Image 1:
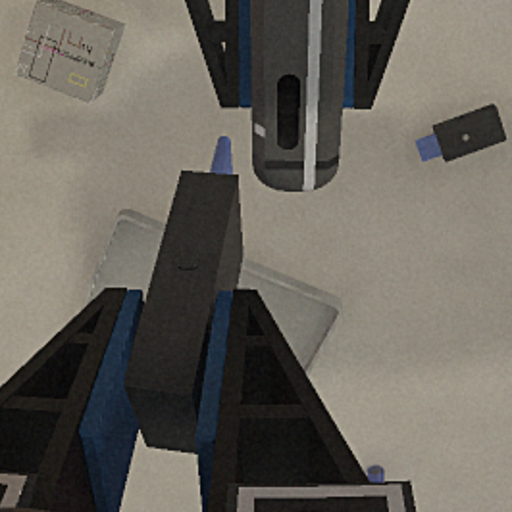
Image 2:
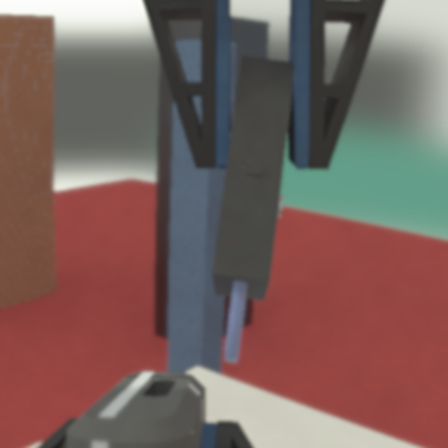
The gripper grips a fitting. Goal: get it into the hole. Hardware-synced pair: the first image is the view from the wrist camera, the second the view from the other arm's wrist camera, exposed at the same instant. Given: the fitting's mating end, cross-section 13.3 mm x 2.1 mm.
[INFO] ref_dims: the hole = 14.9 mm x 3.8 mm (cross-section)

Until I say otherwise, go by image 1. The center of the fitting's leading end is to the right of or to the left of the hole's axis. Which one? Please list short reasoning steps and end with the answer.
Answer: Tip at [226, 162], hole at [288, 113]
Gap along the axis ≈ 3.3 mm
Pushed straight in, it lands at [227, 151]
Its miss has a component of 59.7 px to the left
Scale that way ≈ 5.89 px/mm
Offset = 59.7 / 5.89 = 10.1 mm
Answer: Left

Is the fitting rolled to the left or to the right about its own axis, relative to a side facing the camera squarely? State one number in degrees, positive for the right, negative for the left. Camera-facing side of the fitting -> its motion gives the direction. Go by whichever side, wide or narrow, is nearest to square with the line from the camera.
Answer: -12

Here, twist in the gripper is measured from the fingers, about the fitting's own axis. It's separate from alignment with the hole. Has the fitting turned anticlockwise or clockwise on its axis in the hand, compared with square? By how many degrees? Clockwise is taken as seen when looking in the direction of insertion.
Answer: 0°

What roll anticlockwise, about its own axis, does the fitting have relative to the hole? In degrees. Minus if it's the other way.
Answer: 0

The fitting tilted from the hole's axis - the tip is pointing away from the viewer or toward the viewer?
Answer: Toward

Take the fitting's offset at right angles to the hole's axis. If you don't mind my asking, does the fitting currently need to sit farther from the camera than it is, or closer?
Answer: closer
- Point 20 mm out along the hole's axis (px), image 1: [290, 185]
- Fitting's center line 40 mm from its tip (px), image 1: [178, 370]
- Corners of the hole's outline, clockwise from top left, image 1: [277, 74], [300, 74], [298, 149], [276, 149]
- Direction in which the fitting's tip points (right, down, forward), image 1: [0.14, -0.72, 0.67]
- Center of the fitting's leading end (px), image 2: [231, 360]
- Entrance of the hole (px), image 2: [160, 387]
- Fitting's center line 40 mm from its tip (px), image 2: [260, 127]
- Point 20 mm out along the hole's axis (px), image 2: [159, 253]
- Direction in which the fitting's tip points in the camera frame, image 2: [-0.13, 0.98, -0.13]
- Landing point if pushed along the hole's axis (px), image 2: [230, 380]

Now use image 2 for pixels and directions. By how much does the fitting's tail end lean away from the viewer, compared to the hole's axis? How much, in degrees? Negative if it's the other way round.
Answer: +11

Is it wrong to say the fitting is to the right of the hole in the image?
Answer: No
